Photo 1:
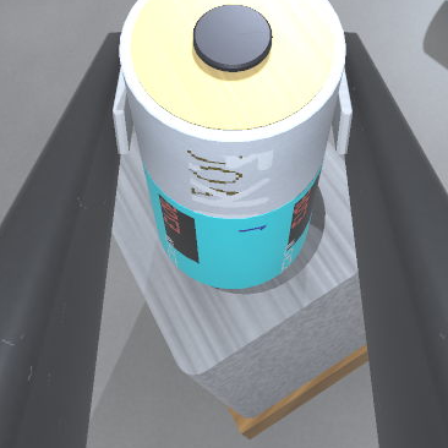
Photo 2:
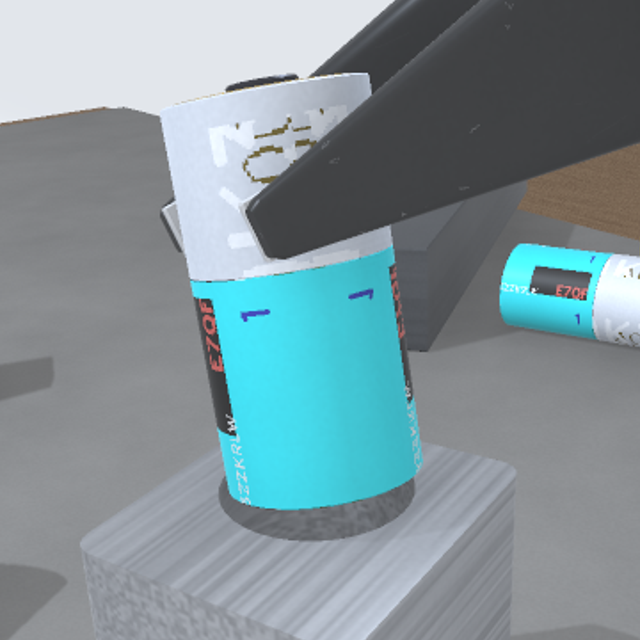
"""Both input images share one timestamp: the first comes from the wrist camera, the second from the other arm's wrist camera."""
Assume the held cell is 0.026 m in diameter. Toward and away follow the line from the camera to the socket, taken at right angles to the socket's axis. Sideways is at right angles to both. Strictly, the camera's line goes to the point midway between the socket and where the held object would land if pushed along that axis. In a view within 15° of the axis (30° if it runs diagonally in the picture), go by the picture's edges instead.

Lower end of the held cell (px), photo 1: [232, 214]
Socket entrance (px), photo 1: [248, 217]
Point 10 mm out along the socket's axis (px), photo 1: [235, 194]
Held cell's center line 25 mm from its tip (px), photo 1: [232, 144]
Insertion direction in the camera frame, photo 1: [0.22, 0.52, 0.82]
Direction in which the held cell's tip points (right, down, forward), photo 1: [0.00, 0.54, 0.84]
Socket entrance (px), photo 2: [315, 486]
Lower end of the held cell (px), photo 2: [325, 475]
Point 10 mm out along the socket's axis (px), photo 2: [312, 420]
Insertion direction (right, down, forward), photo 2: [0.08, 0.91, 0.40]
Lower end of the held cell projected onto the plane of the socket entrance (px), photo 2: [326, 493]
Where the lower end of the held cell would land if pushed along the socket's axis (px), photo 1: [236, 220]
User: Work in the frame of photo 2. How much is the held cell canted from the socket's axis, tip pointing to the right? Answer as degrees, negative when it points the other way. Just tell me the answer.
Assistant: 6
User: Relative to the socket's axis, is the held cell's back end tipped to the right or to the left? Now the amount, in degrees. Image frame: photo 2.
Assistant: 6 degrees left
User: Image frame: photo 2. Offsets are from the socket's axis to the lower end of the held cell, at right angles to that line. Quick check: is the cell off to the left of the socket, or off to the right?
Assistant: It's off to the right.
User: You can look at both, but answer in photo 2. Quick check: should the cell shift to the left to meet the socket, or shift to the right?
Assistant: It should shift to the left.
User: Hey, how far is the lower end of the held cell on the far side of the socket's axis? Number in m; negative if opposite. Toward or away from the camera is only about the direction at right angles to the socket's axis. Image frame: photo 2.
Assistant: -0.0018
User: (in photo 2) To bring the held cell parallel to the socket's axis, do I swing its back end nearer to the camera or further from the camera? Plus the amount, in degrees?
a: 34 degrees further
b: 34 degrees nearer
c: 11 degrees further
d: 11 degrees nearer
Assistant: d
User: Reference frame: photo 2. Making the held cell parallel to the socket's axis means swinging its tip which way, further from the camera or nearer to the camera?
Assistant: Further
